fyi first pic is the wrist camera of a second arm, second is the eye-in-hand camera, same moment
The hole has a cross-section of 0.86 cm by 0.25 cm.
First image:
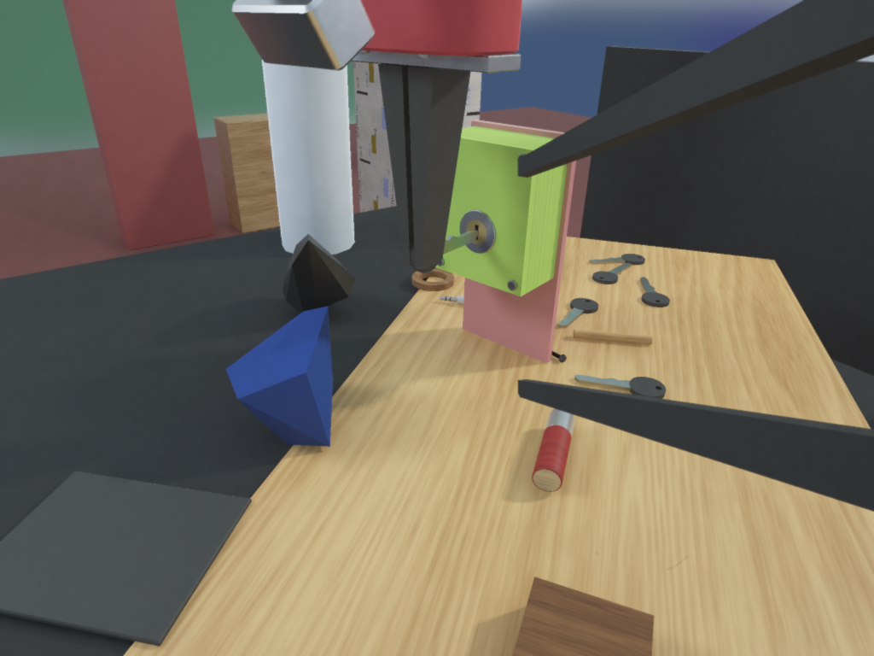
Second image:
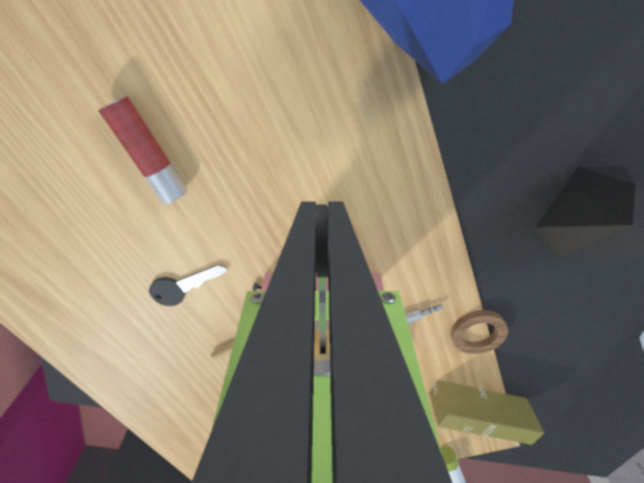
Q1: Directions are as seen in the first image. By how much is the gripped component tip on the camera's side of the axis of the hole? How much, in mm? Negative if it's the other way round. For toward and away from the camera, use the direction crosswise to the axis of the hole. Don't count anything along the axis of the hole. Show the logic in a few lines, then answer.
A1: The first image: tip at [476, 232], hole at [476, 232]
The second image: tip at [322, 344], hole at [322, 344]
Let g be the gap along the axis, d the offset away from the first image's camera, and s the offset downward in the first image
s ≈ 0.0 mm
In the first image it looks 0.1 mm out along the axis: 0.64 g + 0.77 d = 0.1
In the second image it looks 0.0 mm across the axis (right is positive): 0.86 d - 0.51 s = 0.0
Solving: g = 0.2 mm, d = 0.0 mm
Final answer: 0.0
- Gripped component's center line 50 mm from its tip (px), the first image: [417, 256]
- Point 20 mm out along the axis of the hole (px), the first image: [454, 241]
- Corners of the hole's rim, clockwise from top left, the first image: [475, 224], [478, 225], [477, 240], [474, 238]
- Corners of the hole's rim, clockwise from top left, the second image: [319, 335], [326, 335], [326, 354], [319, 354]
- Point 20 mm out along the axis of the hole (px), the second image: [322, 301]
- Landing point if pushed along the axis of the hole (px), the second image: [322, 344]
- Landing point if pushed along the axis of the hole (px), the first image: [476, 232]
